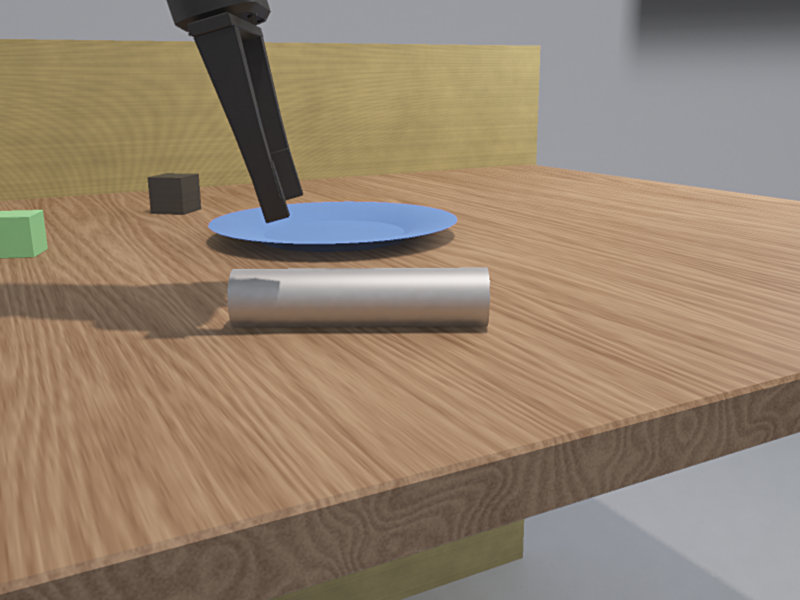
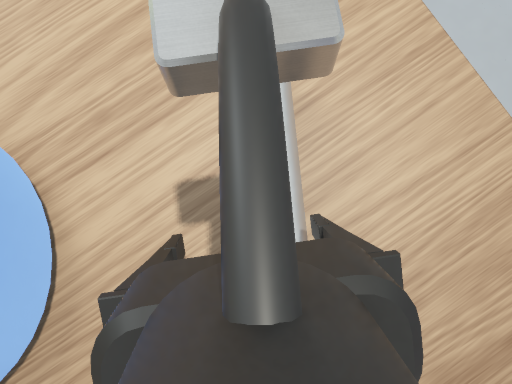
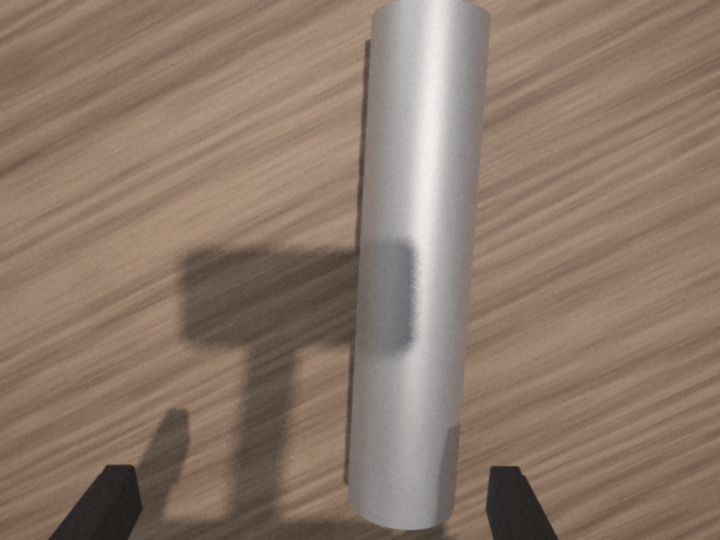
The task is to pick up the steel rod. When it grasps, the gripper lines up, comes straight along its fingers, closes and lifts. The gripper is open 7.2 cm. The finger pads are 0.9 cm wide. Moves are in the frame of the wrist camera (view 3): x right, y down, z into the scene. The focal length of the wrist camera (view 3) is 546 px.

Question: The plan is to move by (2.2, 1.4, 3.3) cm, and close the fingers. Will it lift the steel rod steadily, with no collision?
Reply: No

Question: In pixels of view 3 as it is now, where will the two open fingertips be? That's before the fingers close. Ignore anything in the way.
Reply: (271, 488) and (540, 489)

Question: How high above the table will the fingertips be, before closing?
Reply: 2.9 cm

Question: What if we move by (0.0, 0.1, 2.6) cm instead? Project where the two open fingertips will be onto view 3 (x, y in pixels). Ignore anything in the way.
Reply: (180, 448) and (463, 449)

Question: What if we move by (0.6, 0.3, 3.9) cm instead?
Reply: (216, 441) and (475, 442)
